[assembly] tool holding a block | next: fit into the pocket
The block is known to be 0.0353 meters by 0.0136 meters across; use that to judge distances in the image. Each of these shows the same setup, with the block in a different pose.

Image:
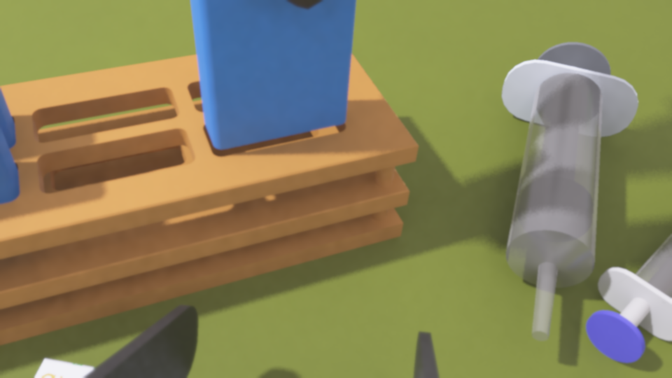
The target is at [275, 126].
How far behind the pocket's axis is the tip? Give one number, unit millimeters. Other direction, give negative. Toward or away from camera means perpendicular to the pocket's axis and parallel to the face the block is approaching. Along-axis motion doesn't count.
+0.1
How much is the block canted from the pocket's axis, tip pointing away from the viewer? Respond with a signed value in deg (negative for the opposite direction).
0
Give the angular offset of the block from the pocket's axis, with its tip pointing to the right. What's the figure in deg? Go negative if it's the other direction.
0
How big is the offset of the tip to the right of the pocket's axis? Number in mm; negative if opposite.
+0.2
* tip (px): [276, 121]
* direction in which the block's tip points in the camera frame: [-0.06, 0.70, 0.71]
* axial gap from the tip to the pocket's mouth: 1.7 mm

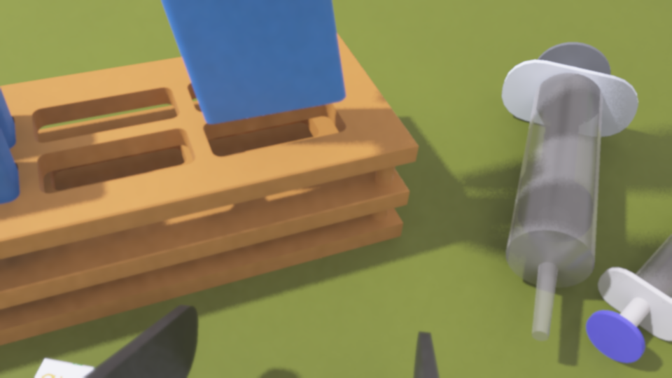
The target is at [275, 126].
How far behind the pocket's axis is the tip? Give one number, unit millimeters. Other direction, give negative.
+0.1
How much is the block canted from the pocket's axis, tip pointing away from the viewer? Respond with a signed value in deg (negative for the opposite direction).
+1
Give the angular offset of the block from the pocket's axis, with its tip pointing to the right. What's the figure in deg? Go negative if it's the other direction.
+11
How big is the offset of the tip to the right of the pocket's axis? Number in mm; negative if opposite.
0.0
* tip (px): [275, 97]
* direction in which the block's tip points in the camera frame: [0.13, 0.68, 0.72]
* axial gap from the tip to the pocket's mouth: 9.5 mm

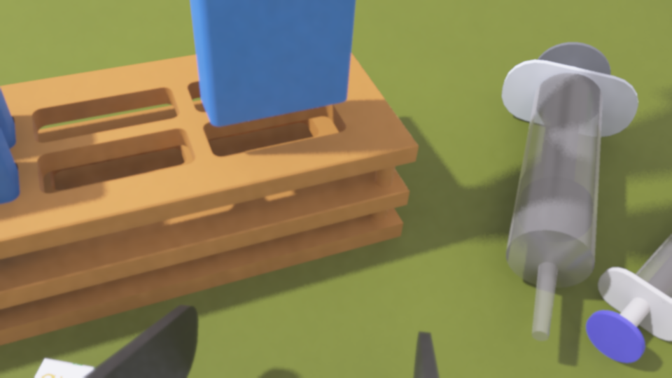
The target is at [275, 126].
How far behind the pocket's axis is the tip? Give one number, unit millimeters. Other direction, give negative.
0.0
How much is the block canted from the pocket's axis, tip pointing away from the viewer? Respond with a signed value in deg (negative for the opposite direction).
0
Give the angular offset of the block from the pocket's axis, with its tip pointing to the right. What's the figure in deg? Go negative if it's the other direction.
0
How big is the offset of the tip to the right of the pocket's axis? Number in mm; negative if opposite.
0.0
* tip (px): [275, 99]
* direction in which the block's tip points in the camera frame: [-0.06, 0.71, 0.71]
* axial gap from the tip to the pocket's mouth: 8.9 mm

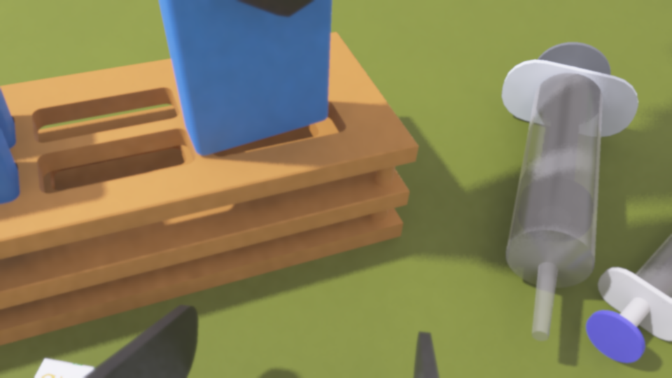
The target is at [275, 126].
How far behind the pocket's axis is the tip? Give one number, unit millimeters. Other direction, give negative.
-0.3
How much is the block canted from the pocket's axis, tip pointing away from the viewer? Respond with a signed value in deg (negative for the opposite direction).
+6
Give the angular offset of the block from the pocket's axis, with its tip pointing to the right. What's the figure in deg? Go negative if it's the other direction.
+2
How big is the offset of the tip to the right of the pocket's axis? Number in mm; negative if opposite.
-4.6
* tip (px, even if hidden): [257, 121]
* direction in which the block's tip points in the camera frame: [-0.04, 0.62, 0.78]
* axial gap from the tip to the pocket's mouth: 2.3 mm

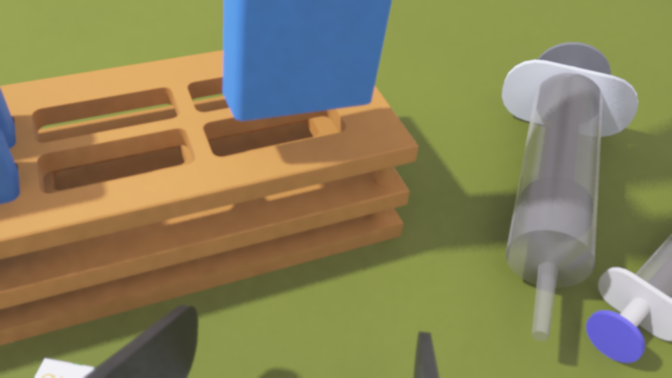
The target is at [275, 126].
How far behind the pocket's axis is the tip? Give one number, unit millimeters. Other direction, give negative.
-3.4
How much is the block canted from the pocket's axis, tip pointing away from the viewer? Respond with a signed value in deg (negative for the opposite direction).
-2
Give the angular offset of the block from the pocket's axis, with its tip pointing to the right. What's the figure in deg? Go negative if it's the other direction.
-4
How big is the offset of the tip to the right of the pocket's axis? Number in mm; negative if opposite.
+5.8
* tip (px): [298, 97]
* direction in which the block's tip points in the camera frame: [-0.13, 0.73, 0.67]
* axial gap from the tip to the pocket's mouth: 12.1 mm
